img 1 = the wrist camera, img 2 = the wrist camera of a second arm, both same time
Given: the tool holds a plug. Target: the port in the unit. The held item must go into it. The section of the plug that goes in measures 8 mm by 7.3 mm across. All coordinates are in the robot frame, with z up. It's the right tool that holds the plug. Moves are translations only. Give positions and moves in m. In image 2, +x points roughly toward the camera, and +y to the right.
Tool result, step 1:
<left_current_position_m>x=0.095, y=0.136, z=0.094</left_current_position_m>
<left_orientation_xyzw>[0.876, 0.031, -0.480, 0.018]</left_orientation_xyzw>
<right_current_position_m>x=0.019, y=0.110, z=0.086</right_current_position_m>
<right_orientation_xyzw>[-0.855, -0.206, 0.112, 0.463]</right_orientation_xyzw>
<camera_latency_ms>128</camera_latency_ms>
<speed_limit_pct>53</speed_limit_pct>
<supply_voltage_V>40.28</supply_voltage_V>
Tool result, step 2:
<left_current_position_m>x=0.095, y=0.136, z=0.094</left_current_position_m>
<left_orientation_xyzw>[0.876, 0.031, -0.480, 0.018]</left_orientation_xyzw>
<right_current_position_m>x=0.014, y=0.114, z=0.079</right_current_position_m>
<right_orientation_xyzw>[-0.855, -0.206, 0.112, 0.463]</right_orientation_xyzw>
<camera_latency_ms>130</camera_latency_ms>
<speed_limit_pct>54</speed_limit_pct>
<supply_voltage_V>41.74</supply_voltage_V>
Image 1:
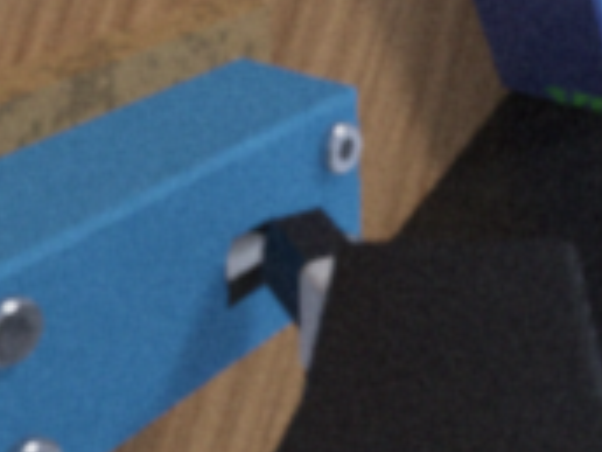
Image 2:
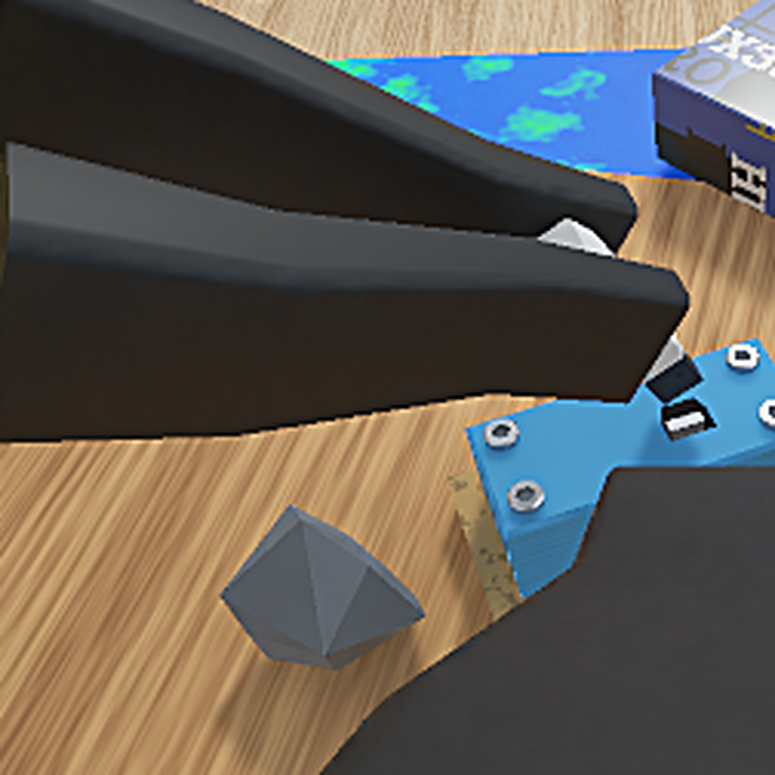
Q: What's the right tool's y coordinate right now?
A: 0.114 m

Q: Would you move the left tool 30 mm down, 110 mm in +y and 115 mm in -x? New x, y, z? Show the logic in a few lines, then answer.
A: Now at x=0.095, y=0.136, z=0.094
Move by x=-0.115, y=0.110, z=-0.030
x: 0.095 - 0.115 = -0.020
y: 0.136 + 0.110 = 0.246
z: 0.094 - 0.030 = 0.064
Final answer: x=-0.020, y=0.246, z=0.064
